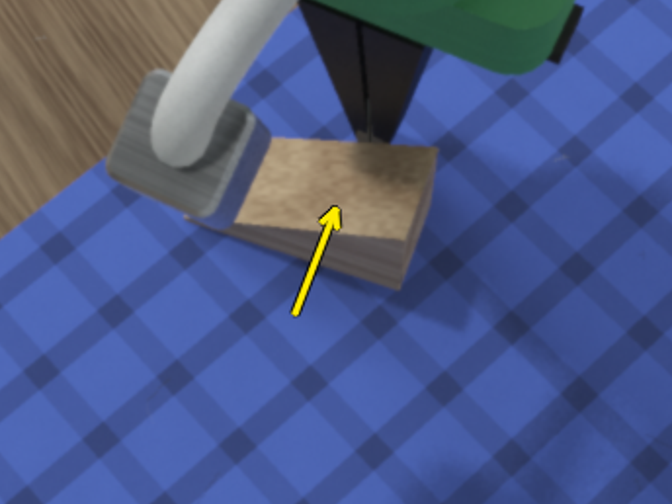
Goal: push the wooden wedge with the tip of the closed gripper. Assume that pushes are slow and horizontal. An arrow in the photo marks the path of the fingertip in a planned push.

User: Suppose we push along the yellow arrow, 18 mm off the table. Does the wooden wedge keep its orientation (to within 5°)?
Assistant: Yes.

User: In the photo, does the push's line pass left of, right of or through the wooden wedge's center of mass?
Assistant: Through it

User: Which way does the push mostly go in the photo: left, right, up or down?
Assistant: up

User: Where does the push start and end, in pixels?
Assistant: From [295, 313] to [335, 209]
